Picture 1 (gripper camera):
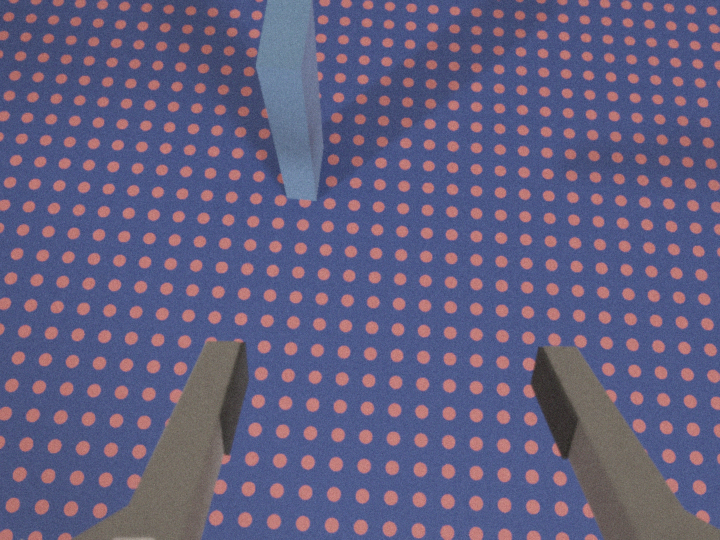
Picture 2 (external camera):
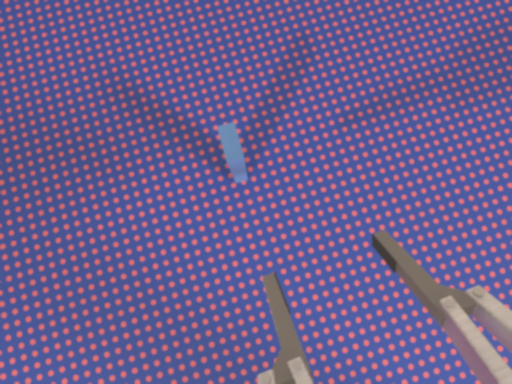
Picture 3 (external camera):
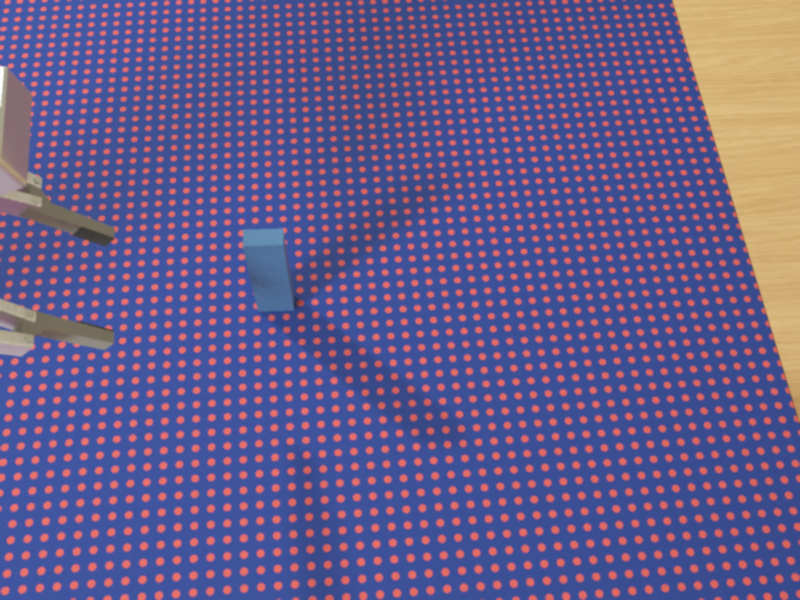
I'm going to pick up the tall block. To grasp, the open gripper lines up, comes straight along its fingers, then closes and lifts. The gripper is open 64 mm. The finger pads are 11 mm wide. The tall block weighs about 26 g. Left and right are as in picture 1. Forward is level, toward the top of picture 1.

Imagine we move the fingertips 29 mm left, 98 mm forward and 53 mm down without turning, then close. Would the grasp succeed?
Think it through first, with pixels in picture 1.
Open fingertips: (207, 109) and (384, 113)
Their height above the table: 44 mm
Way in: clear.
The fingers overlap it by 27 mm from their tips.
Width at the pads: 13 mm
Once gripped, the pads press on it head-on.
Weight: about 26 g
Center of mass: (297, 115)
The pads can hold that.
Answer: Yes

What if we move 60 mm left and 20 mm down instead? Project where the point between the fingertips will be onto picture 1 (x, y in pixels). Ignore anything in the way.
(151, 373)

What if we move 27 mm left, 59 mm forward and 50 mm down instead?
(298, 208)

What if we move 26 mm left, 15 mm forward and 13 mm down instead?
(282, 311)

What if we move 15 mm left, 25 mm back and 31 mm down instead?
(327, 473)

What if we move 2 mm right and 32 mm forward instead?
(396, 228)

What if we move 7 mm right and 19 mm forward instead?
(421, 279)
